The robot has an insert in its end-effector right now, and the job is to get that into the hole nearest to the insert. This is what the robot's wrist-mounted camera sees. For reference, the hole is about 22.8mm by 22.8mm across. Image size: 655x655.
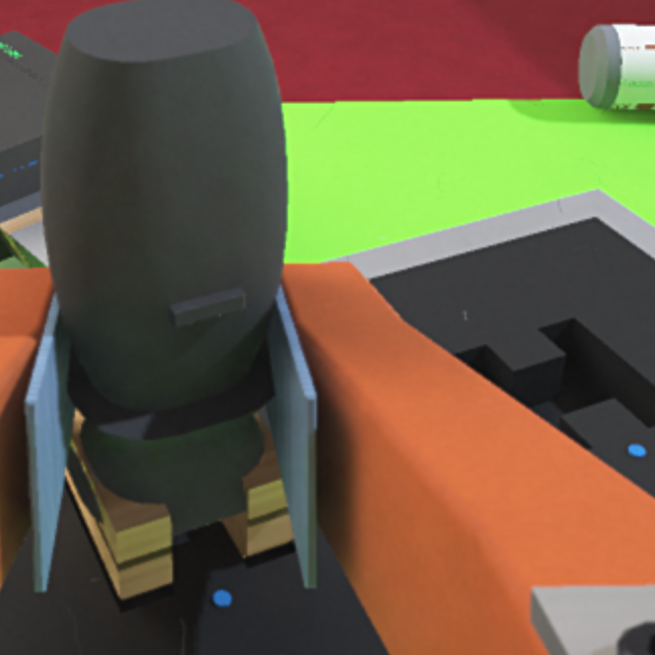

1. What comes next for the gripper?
It's lined up and straight, so push it straight in.

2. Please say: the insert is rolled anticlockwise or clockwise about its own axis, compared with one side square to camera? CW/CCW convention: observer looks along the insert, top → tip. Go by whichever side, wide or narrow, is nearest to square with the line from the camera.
anticlockwise

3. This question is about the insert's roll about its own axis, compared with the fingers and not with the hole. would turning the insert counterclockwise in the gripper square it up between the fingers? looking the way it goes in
no

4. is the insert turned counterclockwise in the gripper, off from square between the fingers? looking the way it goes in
yes

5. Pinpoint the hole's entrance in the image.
[174, 511]

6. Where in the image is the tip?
[173, 504]

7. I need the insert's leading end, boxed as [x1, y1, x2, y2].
[71, 428, 280, 594]

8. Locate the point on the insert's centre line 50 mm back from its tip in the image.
[164, 157]

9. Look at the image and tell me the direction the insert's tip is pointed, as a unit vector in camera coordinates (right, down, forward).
[0.04, 0.88, 0.47]

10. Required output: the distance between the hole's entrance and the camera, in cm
15.0 cm

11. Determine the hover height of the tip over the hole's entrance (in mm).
1.2 mm

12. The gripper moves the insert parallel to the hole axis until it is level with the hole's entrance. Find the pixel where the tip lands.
[173, 511]

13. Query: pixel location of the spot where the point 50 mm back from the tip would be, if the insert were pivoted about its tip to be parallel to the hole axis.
[164, 157]

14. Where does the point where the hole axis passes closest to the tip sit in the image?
[174, 504]
